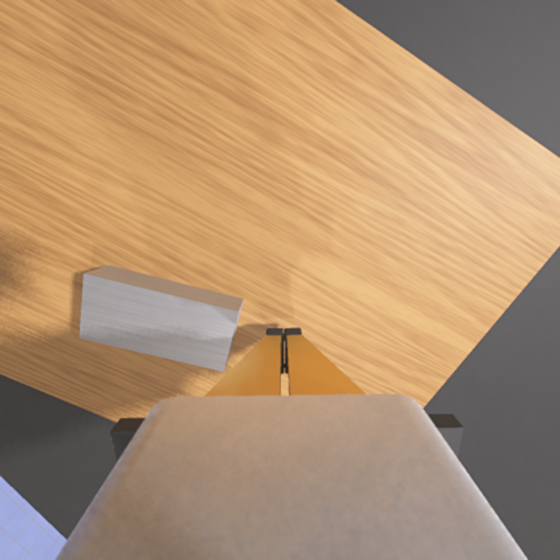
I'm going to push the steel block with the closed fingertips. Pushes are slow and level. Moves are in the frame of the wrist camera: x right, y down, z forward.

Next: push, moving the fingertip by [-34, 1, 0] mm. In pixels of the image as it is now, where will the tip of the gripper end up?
[223, 334]

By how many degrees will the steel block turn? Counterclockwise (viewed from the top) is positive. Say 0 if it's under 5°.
0

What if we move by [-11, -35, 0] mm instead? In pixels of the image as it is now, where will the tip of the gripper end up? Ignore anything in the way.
[264, 271]
